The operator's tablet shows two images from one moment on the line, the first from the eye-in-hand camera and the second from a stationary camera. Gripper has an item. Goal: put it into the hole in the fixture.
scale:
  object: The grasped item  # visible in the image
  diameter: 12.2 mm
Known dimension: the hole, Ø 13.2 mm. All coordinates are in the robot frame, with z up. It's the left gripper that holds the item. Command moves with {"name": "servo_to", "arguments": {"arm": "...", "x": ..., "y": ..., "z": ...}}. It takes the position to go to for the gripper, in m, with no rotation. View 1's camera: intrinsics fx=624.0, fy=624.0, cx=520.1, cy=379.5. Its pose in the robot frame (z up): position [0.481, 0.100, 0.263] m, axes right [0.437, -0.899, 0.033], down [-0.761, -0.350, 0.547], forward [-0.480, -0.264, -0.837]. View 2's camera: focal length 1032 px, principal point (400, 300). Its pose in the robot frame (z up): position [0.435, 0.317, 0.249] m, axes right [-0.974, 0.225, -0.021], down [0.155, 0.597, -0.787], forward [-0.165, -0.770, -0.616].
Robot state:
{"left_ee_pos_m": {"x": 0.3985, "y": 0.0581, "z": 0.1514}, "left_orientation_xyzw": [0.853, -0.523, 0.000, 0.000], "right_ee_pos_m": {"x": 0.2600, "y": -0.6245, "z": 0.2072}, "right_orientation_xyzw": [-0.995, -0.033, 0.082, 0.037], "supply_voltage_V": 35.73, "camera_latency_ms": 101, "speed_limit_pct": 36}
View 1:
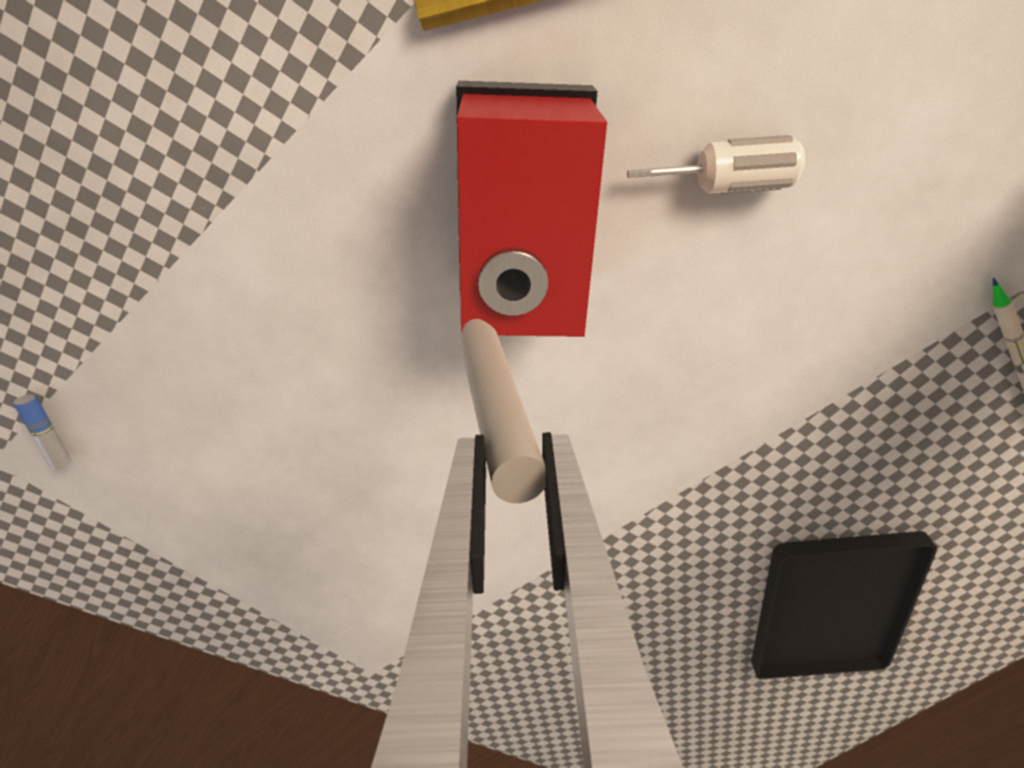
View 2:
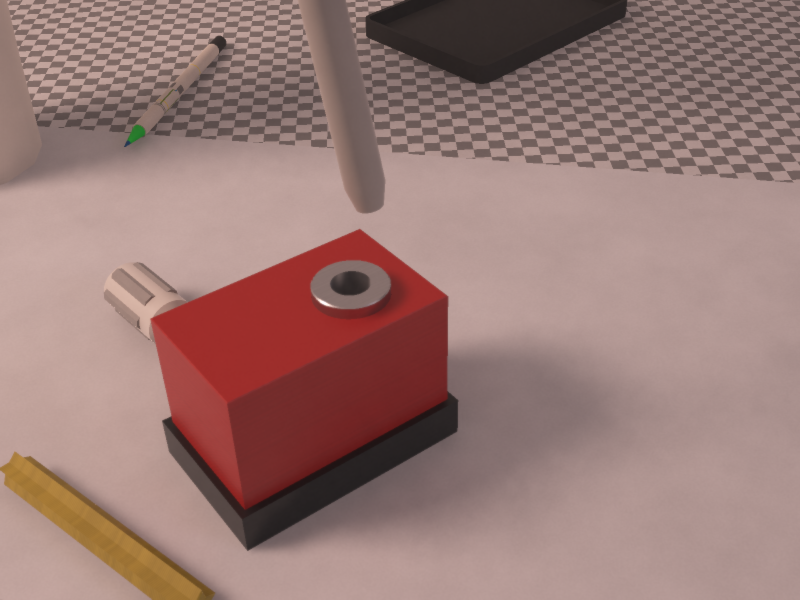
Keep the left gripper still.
{"name": "servo_to", "arguments": {"arm": "left", "x": 0.3985, "y": 0.0581, "z": 0.1514}}
